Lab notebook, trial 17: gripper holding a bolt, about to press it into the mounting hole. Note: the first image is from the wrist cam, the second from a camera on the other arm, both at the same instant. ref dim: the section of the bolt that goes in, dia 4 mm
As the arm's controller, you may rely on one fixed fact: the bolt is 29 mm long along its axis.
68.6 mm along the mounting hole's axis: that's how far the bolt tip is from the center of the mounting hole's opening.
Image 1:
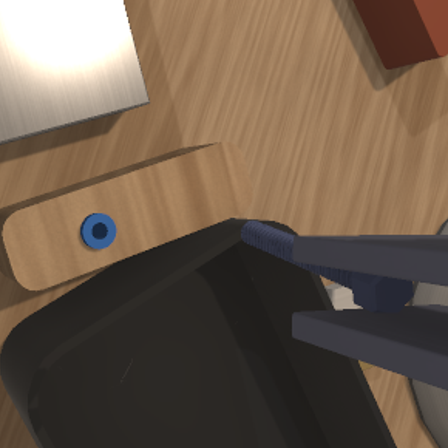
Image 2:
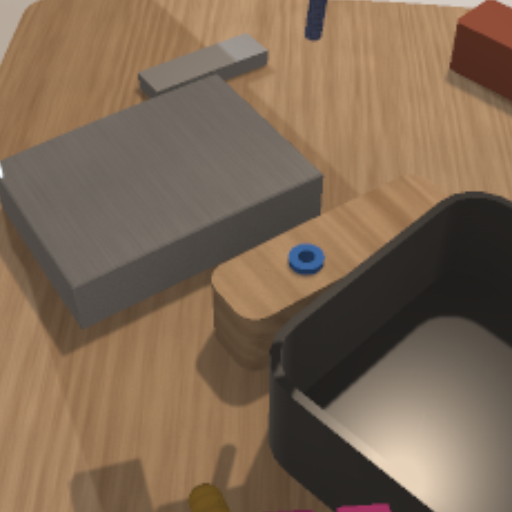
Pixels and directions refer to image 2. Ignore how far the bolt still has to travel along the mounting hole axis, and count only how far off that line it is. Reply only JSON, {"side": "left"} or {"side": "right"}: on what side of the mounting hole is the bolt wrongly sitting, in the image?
{"side": "left"}

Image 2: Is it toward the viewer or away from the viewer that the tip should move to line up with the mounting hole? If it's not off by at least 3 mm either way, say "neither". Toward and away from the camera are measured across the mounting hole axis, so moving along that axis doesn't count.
toward

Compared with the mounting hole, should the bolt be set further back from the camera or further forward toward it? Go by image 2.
Further forward

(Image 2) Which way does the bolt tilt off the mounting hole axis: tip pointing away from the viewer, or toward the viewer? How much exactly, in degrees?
away, 10°

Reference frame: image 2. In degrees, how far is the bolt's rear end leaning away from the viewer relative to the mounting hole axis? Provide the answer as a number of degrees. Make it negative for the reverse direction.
-10
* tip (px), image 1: (250, 231)
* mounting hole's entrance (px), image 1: (99, 231)
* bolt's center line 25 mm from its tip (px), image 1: (369, 280)
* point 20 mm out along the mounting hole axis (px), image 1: (129, 236)
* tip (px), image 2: (313, 35)
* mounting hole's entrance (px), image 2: (306, 256)
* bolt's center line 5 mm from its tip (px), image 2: (315, 19)
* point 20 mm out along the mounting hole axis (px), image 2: (309, 203)
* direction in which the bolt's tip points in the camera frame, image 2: [-0.10, 0.43, 0.90]
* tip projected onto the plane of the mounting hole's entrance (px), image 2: (301, 246)
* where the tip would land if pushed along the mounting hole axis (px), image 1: (99, 216)
